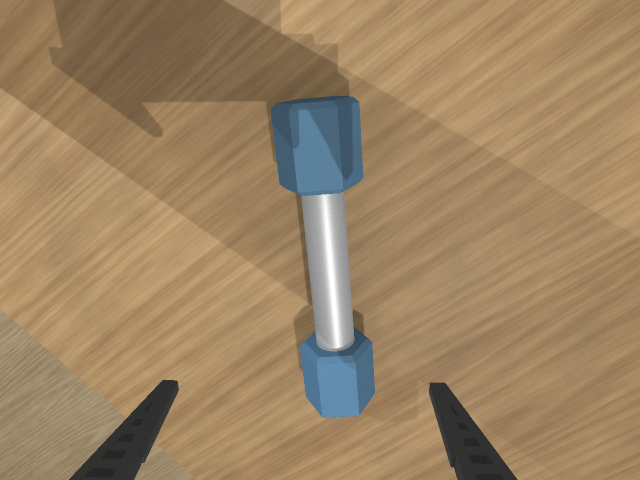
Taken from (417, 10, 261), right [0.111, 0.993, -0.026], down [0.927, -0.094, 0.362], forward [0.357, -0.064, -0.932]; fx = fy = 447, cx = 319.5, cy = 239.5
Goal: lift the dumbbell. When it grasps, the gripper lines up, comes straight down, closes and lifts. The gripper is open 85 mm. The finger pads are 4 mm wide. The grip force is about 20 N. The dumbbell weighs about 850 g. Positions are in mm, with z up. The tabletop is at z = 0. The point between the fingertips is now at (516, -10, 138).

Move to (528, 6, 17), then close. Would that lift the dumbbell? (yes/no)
yes

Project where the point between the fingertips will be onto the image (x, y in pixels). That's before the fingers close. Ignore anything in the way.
(344, 264)

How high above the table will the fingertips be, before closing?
17 mm

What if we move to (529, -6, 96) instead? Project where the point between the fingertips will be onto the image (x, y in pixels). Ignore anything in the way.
(320, 344)

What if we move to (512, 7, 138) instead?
(349, 370)

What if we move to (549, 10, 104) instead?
(363, 391)

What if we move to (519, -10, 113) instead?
(307, 349)

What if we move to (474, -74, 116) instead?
(115, 263)

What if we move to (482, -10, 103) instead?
(297, 252)

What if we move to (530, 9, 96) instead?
(355, 343)
